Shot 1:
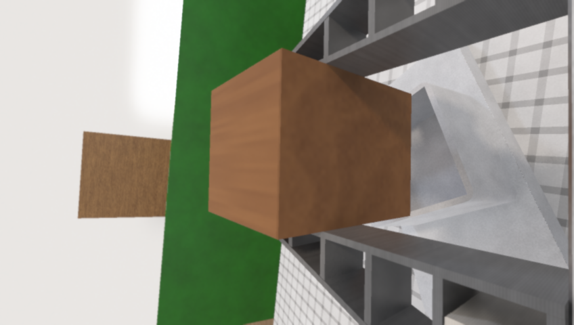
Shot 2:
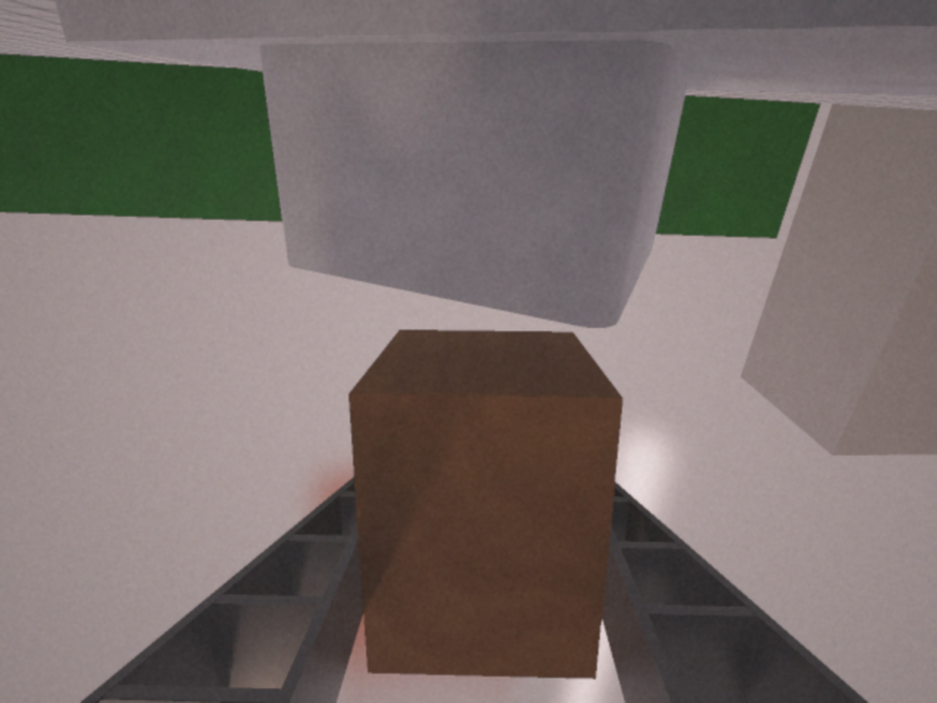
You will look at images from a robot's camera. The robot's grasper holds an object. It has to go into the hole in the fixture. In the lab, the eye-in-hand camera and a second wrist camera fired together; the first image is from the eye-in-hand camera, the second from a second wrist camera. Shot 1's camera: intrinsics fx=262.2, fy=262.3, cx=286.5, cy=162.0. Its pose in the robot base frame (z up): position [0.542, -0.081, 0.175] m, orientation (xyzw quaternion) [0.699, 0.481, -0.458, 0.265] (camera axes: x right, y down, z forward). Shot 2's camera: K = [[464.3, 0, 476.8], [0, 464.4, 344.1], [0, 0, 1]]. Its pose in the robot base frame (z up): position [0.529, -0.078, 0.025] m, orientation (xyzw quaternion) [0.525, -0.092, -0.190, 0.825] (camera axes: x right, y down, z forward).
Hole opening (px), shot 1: x=396, y=160
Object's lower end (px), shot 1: x=361, y=156
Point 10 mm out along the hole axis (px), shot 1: x=384, y=158
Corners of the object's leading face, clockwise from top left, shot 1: x=325, y=112, x=412, y=94, x=410, y=215, x=323, y=201
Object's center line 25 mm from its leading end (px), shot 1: x=327, y=153
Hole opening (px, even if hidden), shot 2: x=493, y=253
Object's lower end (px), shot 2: x=485, y=355
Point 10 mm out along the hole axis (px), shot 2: x=490, y=294
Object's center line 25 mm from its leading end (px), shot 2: x=484, y=444
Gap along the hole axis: 26 mm
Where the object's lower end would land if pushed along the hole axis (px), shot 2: x=492, y=252
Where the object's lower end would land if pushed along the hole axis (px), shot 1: x=396, y=159

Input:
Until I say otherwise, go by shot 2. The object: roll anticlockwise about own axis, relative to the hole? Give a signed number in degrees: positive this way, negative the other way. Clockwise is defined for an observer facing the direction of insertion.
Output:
-22.7

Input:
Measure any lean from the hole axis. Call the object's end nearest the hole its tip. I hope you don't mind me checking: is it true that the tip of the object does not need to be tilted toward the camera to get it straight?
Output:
No

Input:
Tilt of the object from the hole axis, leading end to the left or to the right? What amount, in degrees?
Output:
Left, 2.7°

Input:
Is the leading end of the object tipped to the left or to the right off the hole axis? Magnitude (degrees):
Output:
Left, 2.7°
